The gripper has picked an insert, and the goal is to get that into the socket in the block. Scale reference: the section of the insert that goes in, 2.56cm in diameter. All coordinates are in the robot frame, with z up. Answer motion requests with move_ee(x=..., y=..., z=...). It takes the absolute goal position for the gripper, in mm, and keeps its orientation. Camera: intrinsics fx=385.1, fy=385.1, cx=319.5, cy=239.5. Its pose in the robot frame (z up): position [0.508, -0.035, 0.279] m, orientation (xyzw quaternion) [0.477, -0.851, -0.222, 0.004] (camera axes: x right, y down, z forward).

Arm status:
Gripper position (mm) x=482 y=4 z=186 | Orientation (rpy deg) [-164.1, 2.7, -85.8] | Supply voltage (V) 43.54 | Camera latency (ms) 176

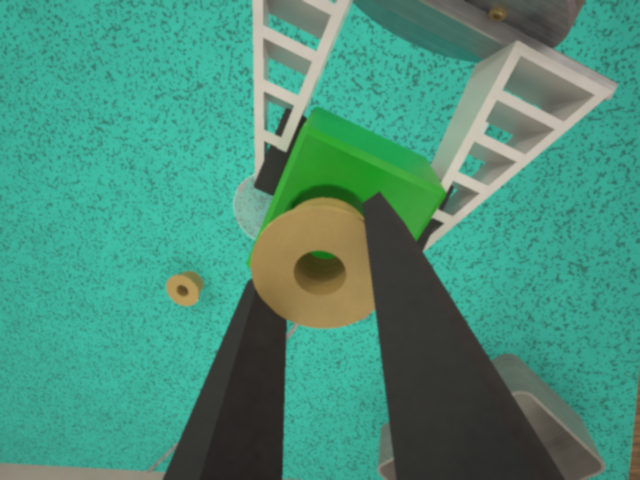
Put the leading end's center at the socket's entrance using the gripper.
move_ee(x=483, y=4, z=178)
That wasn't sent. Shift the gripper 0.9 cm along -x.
move_ee(x=473, y=4, z=186)
